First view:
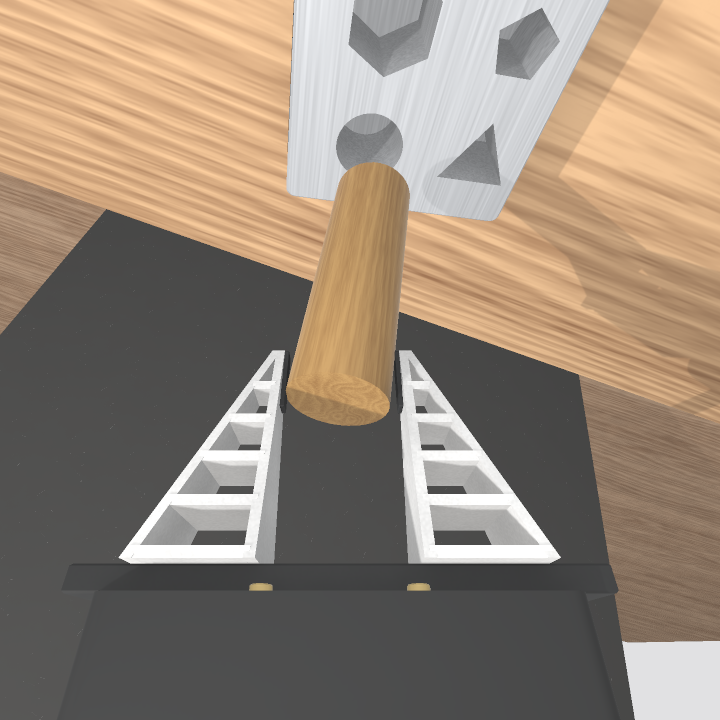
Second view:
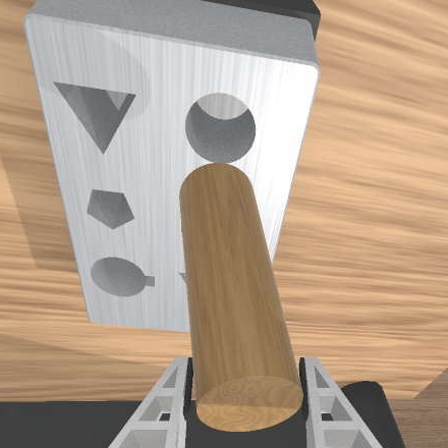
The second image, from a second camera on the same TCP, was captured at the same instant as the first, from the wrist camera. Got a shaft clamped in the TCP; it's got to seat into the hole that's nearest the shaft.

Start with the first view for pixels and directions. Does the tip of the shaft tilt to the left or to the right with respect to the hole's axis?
Right
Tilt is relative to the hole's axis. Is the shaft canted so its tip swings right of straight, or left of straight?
Right
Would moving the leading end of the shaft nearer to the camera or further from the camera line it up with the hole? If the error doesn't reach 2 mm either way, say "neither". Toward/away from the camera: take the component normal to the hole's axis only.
Further
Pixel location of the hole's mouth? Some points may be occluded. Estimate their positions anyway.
x=369, y=147
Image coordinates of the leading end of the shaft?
x=373, y=196
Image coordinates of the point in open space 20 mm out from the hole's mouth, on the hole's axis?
x=370, y=170
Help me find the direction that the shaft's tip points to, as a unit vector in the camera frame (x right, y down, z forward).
[0.14, -0.81, 0.57]
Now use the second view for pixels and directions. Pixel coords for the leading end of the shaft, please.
x=216, y=198
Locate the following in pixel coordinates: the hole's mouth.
x=220, y=130
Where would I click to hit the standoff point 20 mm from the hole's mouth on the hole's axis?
x=218, y=153
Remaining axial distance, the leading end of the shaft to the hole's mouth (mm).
46.9 mm
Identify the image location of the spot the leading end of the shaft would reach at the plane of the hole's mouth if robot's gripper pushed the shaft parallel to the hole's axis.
x=221, y=139
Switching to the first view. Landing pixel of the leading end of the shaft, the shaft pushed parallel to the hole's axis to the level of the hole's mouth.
x=369, y=139
